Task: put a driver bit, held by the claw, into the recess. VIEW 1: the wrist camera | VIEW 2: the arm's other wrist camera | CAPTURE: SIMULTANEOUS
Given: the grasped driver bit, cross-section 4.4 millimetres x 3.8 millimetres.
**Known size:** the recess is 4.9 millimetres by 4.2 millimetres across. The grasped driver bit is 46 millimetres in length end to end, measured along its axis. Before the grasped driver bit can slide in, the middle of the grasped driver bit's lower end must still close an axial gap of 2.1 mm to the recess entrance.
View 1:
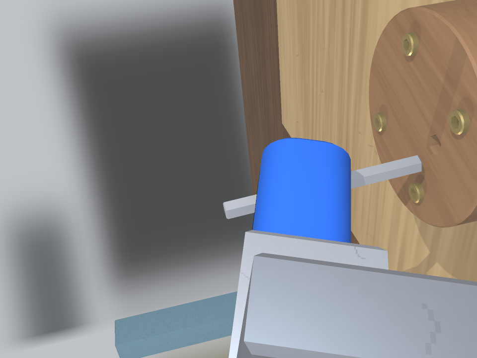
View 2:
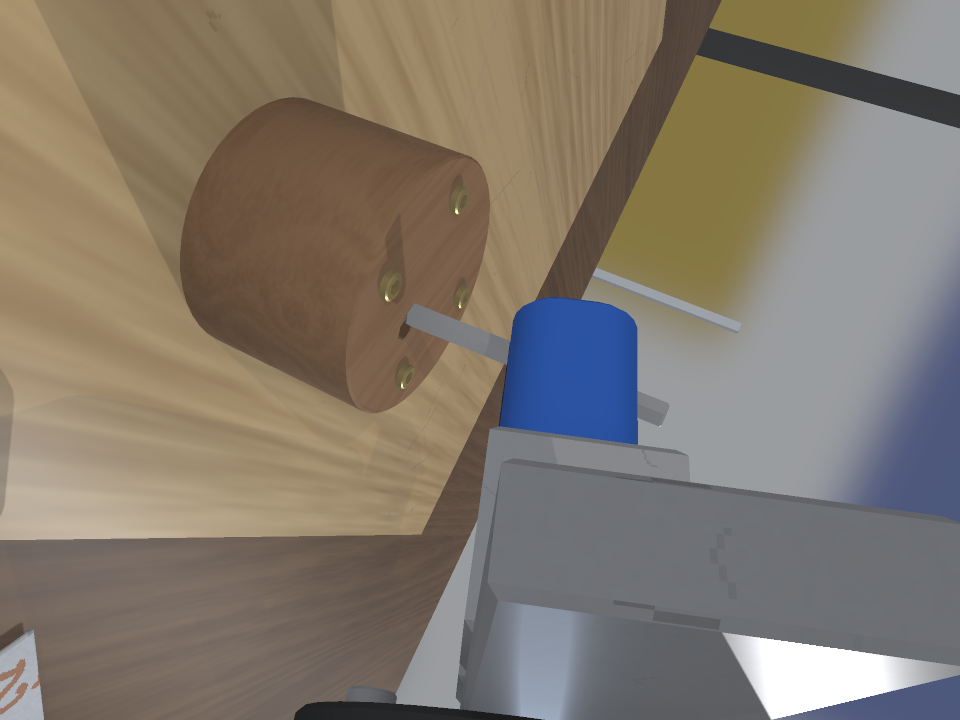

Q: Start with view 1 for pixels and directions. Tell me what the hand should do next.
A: Tilt the driver bit's tail end 3 degrees closer to the camera, pivoting on its tip. Shift the driver bit 3 mm up in the image and 5 mm closer to the camera. Then guide it straight in.
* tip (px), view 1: (418, 163)
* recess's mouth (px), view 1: (435, 144)
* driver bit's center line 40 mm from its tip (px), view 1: (251, 204)
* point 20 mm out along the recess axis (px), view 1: (350, 162)
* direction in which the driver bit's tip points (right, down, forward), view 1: [0.97, -0.23, 0.08]
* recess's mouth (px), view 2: (405, 328)
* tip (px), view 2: (411, 314)
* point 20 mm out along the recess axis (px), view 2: (502, 371)
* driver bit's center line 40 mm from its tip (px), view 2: (627, 400)
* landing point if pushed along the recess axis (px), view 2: (401, 309)
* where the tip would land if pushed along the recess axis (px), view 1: (426, 161)

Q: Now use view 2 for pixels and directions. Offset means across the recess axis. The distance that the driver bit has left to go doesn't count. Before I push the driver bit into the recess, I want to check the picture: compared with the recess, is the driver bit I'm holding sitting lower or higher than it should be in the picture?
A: higher
